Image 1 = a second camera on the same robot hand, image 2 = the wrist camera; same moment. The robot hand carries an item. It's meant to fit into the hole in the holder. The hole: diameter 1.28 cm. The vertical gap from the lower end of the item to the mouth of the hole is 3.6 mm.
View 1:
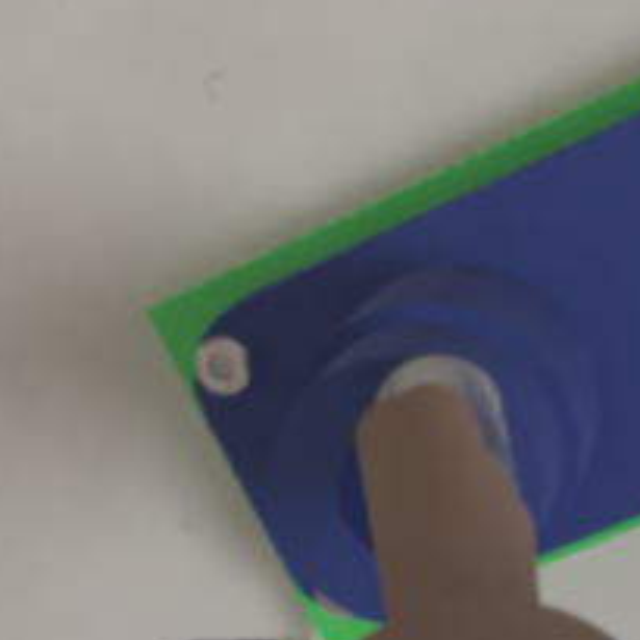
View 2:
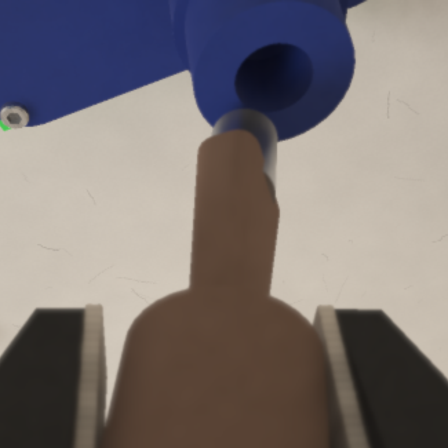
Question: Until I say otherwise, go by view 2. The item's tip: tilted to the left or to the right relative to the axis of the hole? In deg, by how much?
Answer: 8 degrees right
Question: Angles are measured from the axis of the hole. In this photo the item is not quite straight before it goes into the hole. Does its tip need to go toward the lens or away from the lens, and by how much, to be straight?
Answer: Toward the lens, 14°
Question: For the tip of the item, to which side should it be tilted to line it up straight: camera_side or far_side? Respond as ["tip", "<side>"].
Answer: ["tip", "camera_side"]
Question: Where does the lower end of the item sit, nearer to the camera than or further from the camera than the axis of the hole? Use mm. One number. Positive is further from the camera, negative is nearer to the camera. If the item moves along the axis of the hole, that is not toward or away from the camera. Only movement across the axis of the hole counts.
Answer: 7.1
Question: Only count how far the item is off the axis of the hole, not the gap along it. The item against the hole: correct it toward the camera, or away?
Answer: toward the camera
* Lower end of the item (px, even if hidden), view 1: (438, 412)
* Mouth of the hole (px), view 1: (405, 496)
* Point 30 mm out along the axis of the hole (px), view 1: (333, 609)
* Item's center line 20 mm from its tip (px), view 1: (451, 519)
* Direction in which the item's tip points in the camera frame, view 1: [-0.14, -0.54, 0.83]
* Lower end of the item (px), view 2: (244, 138)
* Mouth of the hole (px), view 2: (273, 79)
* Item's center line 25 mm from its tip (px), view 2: (235, 226)
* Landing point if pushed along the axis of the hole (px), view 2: (241, 124)
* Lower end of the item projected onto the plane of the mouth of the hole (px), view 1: (444, 402)
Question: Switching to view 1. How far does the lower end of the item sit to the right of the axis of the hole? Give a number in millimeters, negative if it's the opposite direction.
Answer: 4.1
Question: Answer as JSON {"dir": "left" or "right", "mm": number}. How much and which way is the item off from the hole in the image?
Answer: {"dir": "right", "mm": 4.1}
